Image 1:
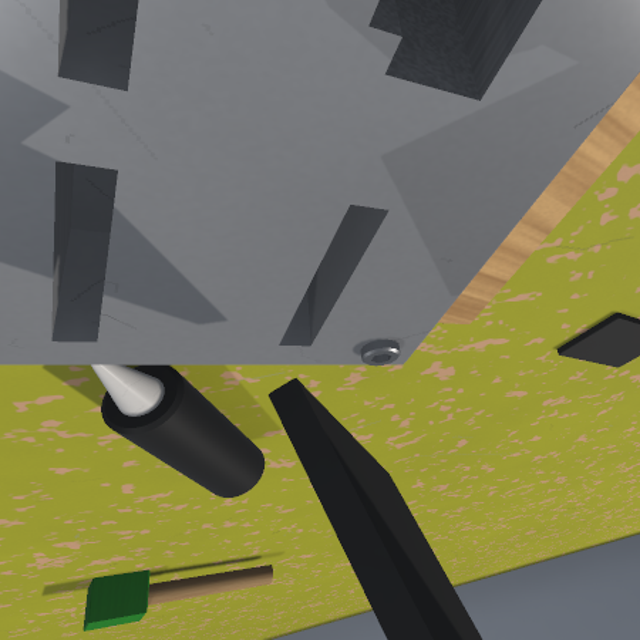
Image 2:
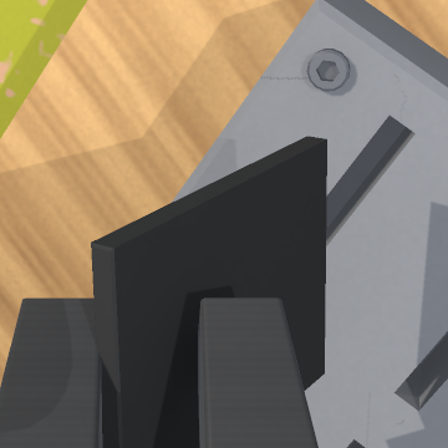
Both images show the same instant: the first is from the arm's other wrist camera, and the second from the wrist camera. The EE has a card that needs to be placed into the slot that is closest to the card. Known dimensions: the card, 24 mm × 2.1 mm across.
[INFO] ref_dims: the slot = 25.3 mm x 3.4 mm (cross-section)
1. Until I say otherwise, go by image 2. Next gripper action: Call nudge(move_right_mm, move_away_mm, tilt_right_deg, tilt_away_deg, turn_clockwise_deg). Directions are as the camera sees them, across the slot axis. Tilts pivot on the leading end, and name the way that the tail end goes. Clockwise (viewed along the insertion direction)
nudge(-0.1, 0.3, 19, -10, 34)
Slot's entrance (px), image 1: (327, 285)
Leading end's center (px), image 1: (339, 439)
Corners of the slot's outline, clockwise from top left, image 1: (350, 204), (389, 210), (310, 346), (278, 345)
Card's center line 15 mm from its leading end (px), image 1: (423, 597)
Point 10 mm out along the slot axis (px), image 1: (335, 379)
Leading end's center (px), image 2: (317, 257)
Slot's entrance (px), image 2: (332, 214)
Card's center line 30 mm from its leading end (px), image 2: (125, 388)
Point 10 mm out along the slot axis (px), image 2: (321, 242)
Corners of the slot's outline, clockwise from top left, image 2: (389, 114), (415, 133), (278, 307), (254, 289)
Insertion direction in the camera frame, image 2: [0.26, -0.21, 0.94]
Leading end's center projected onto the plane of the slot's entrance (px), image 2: (333, 211)
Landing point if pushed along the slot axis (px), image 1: (327, 287)
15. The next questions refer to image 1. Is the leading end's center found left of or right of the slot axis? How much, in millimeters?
0 mm
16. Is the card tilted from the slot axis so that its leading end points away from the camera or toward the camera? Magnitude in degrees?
Away, 10°
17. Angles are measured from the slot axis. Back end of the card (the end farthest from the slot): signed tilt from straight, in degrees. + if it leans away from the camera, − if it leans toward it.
-10°
